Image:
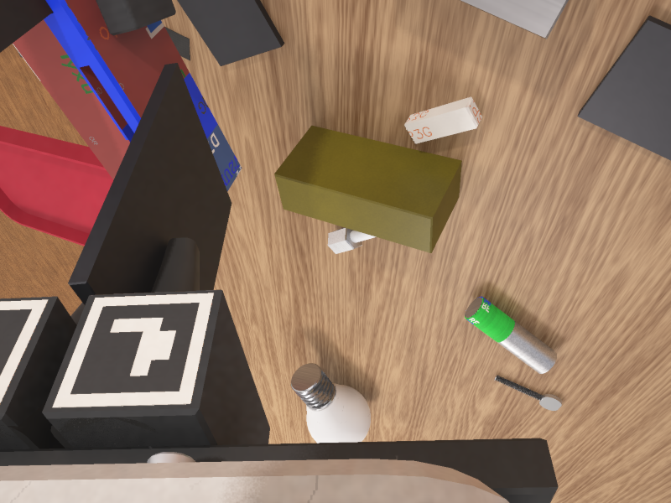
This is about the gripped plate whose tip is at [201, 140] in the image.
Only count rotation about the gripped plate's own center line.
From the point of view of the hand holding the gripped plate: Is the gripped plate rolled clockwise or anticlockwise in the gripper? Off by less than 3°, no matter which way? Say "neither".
anticlockwise

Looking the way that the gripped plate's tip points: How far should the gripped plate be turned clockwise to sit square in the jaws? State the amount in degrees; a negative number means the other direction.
5
